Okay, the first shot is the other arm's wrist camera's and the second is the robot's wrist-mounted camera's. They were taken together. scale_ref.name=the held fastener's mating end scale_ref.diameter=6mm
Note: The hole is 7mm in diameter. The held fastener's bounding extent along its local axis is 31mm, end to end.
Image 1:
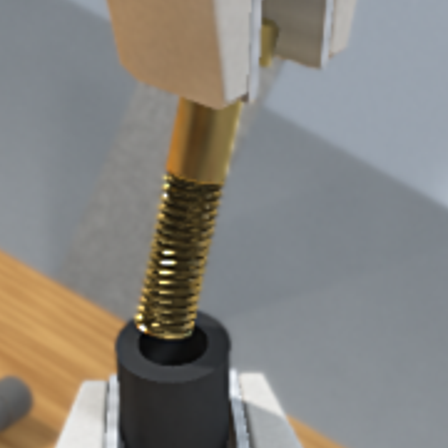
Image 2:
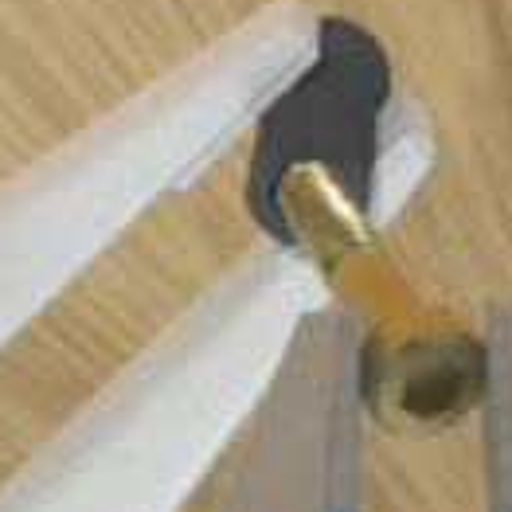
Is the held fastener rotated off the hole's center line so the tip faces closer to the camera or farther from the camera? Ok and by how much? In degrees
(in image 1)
16° closer
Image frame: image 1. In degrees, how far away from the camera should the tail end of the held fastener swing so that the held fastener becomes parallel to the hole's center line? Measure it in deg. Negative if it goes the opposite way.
-16
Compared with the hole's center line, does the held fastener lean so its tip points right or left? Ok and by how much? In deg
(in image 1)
13° left
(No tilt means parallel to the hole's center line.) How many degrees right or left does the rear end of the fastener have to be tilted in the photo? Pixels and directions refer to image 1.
13° left.
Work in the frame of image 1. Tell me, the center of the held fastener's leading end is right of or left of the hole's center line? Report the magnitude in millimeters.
0.9 mm left
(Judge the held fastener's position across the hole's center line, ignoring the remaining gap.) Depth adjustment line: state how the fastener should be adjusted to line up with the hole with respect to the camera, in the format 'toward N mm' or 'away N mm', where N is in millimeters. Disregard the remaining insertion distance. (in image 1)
toward 1.0 mm
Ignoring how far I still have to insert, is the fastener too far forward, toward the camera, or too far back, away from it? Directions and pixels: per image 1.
It's too far back.
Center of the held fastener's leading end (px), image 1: (163, 327)
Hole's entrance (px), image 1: (173, 342)
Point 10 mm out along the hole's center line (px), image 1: (170, 259)
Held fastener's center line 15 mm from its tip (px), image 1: (193, 182)
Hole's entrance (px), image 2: (308, 195)
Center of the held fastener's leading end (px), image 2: (308, 189)
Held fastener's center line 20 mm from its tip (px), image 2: (382, 308)
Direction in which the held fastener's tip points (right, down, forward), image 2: [-0.44, -0.40, 0.80]
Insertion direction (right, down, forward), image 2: [-0.10, -0.46, 0.88]
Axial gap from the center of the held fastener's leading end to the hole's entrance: 1.1 mm
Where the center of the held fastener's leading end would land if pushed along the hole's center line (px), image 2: (308, 182)
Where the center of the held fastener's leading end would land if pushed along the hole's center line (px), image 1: (163, 336)
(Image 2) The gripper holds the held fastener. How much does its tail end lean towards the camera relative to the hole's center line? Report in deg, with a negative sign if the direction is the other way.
5
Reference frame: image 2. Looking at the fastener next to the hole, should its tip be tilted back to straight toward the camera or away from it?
Its tip should be tilted back toward the camera.
